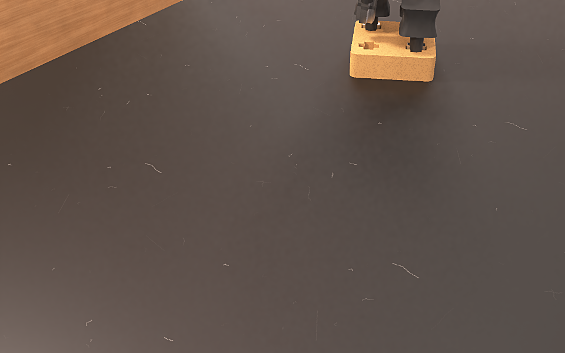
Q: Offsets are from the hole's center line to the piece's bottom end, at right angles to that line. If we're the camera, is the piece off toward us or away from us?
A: away from us
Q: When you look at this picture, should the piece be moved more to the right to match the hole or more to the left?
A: right
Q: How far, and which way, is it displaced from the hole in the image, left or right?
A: 5.3 mm left
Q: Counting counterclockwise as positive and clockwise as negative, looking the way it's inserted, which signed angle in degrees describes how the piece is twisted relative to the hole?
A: -15.7°
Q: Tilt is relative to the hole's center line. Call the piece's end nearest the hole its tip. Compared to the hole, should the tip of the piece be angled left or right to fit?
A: Right.
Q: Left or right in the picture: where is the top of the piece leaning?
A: Right
